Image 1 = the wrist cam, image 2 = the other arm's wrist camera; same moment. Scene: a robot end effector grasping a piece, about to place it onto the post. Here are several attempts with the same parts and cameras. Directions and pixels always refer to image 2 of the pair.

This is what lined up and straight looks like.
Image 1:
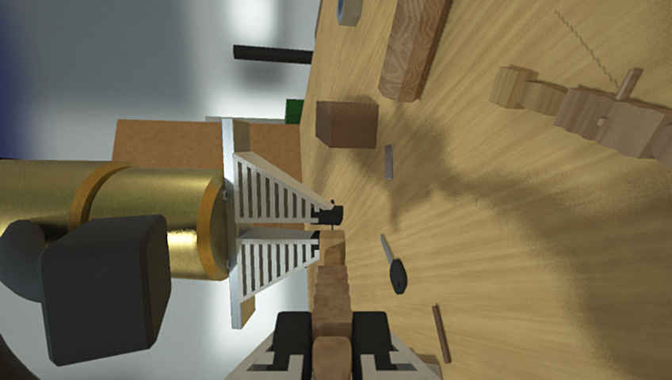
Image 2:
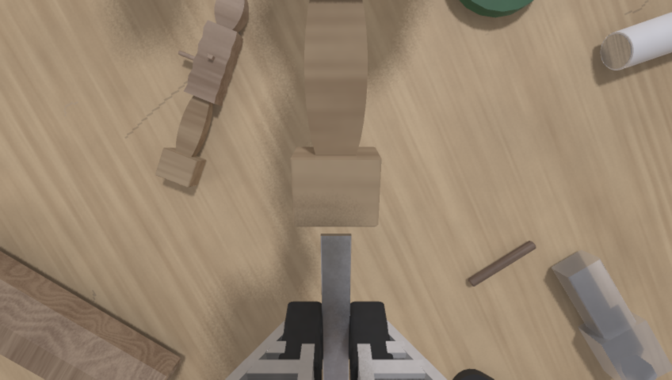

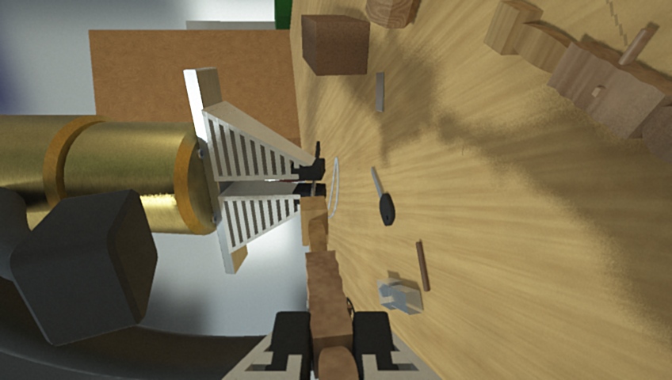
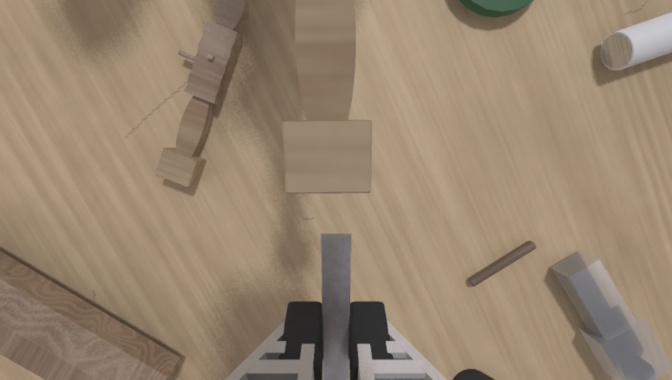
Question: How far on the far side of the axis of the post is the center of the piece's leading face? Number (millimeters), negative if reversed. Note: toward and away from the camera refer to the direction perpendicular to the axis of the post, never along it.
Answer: 1.0
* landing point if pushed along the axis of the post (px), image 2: (329, 232)

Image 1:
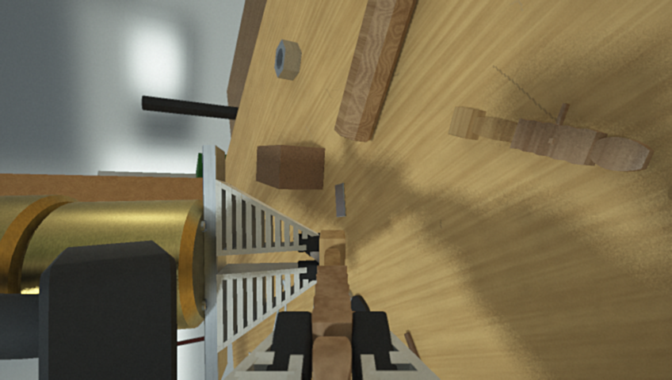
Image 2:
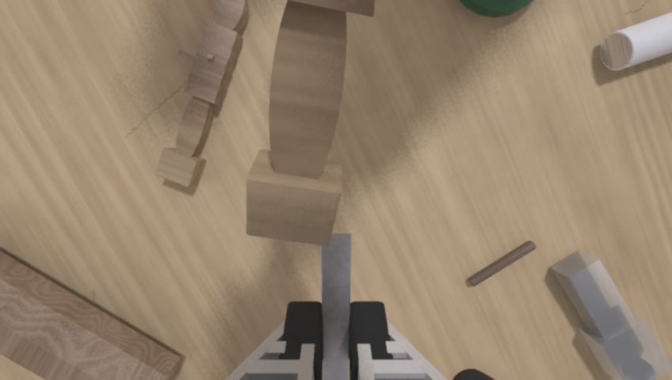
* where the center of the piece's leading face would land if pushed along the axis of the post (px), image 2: (292, 235)
